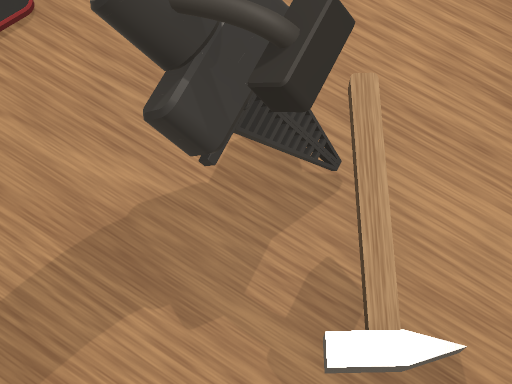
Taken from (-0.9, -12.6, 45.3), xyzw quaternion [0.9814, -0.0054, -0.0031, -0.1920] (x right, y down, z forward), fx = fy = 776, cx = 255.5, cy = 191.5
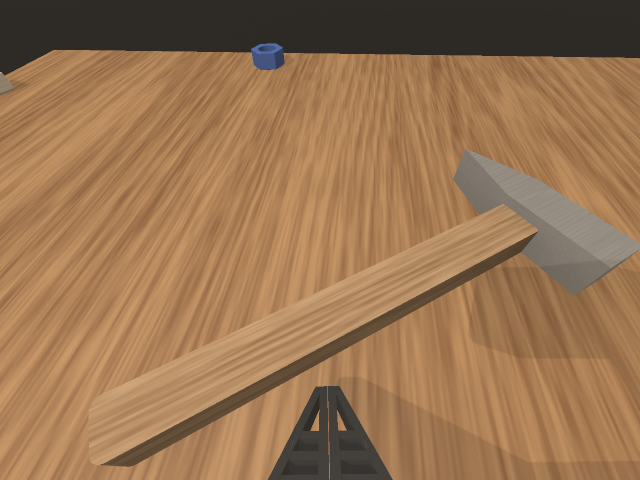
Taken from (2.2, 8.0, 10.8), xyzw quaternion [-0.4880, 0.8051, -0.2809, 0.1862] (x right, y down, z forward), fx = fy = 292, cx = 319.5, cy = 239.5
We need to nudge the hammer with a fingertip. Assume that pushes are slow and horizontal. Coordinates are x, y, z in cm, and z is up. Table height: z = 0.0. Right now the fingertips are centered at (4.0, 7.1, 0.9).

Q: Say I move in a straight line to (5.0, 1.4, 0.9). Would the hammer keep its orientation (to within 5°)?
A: Yes.

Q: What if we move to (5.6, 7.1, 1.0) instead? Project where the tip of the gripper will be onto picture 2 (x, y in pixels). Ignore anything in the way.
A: (306, 347)

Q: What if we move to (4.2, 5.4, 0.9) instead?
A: (372, 361)
